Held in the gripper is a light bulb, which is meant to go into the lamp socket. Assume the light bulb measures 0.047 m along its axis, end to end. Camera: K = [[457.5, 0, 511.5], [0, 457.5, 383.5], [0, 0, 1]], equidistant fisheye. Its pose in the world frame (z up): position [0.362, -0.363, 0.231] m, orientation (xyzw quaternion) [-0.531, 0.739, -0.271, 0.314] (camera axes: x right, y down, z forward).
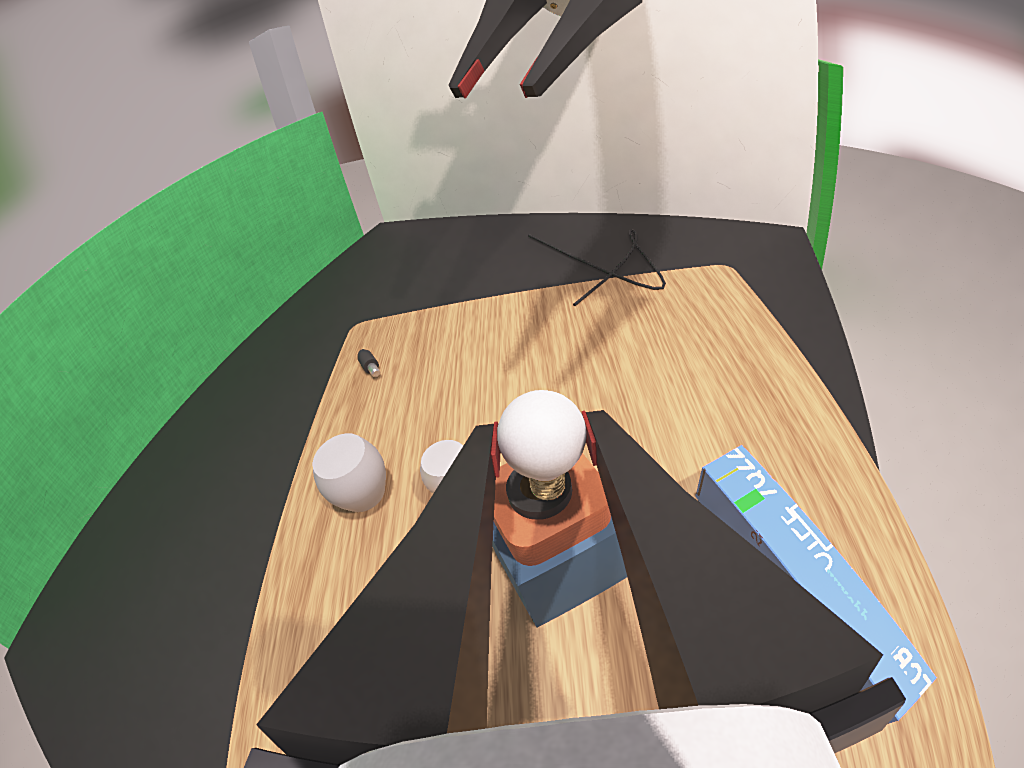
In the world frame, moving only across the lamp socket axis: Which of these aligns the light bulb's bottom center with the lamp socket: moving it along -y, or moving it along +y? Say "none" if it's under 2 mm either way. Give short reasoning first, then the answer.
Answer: Move right ≈ -3.6 mm, along [-0.11, -0.99, 0.00]
Move farther from the camera ≈ 3.6 mm, along [0.99, -0.11, 0.00]
y: -3.6 × -0.99 + 3.6 × -0.11 = 3.2 mm
So: +y

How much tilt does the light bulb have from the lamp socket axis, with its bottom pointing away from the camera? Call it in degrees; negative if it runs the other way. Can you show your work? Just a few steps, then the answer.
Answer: Bottom at [547, 486]
30 mm back along its center line: [542, 438]
If it were straight, that would be at [537, 436]
The difference has a component of 2.5 px closer to the camera
At about 2.18 px/mm, that's 2.5 / 2.18 = 1.1 mm
Its rear end leans asin(1.1 / 30) = 2° that way, so its bottom points farther from the camera
So: 2

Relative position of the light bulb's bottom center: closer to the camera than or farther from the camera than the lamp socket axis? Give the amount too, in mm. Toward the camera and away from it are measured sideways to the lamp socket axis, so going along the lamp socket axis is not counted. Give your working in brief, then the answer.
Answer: Bottom at [547, 486], lamp socket at [538, 484]
Gap along the axis ≈ 2.3 mm
Pushed straight in, it lands at [548, 489]
Its miss has a component of 7.4 px closer to the camera
Scale that way ≈ 2.03 px/mm
Offset = 7.4 / 2.03 = 3.6 mm
So: 3.6 mm closer

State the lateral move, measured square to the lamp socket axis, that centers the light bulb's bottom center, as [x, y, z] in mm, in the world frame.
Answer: [4.0, 3.1, 0.0]

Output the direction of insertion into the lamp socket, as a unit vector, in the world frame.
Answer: [0.00, 0.00, -1.00]

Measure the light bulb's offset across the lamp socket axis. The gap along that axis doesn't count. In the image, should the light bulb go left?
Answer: Yes
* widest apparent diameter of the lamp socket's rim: 37 px
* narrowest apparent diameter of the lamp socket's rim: 30 px
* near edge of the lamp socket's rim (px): [541, 499]
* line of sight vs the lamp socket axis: 36°
